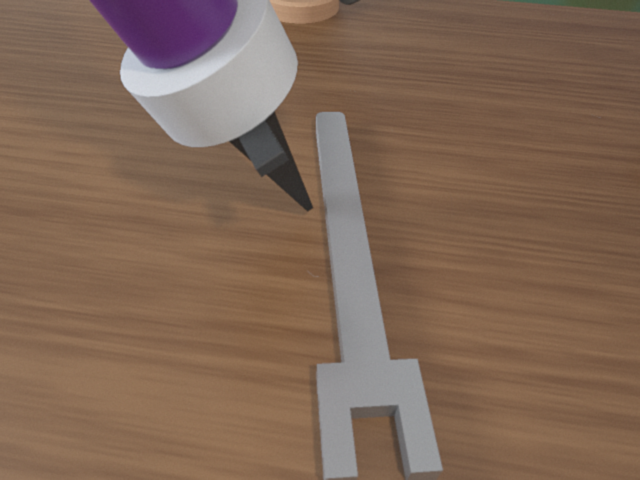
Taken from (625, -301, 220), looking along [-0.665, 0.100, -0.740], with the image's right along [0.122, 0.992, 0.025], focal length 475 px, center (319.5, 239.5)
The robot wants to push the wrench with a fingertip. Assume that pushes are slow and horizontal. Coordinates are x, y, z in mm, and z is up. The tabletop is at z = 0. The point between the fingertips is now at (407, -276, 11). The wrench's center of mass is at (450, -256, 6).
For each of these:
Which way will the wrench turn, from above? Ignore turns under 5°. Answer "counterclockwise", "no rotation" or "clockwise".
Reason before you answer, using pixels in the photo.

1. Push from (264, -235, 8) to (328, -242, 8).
Center of mass: (350, 259)
Path: (338, 88) to (341, 133)
The line of the push goes through the center of mass.
That leaves almost no lever to turn it.
Answer: no rotation
